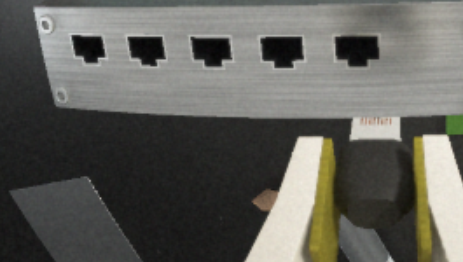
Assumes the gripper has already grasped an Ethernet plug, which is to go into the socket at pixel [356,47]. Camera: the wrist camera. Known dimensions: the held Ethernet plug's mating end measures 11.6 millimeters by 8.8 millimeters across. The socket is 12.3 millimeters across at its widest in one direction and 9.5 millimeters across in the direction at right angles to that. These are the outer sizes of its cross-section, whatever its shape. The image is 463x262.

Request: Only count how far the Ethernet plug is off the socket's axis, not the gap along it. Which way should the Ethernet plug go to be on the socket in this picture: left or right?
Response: left
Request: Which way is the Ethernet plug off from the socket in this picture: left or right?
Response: right
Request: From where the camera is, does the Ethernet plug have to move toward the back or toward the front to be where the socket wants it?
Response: front
